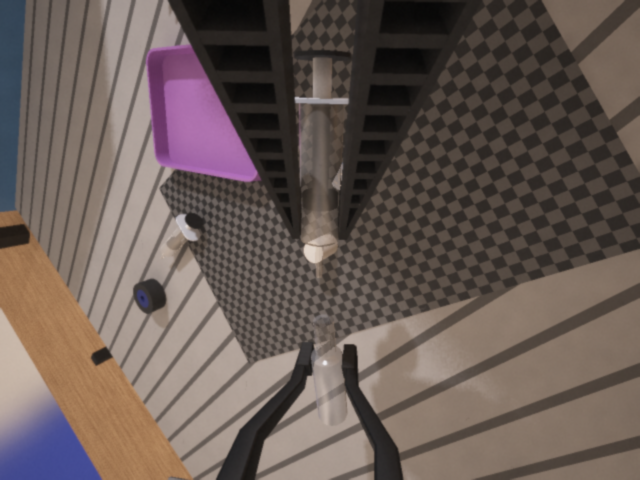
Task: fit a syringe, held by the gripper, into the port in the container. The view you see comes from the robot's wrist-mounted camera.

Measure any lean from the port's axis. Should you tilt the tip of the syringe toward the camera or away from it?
toward

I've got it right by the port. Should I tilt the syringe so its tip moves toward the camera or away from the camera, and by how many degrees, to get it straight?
Tip toward the camera, 6.7°

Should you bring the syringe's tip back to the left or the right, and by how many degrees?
The right, 5.8°

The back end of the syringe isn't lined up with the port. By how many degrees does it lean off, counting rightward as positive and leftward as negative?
+5.8°

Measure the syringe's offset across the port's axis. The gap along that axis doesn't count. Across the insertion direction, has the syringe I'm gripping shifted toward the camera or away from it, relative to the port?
It has shifted away from the camera.

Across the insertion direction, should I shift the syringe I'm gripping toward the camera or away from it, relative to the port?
I should shift it toward the camera.

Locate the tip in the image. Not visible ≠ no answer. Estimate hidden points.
(318, 276)

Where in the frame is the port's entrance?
(323, 320)

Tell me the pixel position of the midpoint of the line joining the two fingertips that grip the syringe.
(319, 227)

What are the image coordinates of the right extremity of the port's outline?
(328, 319)

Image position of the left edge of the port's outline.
(317, 321)

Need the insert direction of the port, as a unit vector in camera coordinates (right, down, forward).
[0.09, 0.94, 0.34]

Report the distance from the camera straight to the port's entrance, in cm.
16.4 cm

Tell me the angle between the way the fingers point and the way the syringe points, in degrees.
31.4°

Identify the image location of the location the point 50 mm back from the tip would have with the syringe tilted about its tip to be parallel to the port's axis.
(308, 178)

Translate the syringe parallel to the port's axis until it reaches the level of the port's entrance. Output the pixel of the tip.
(323, 316)
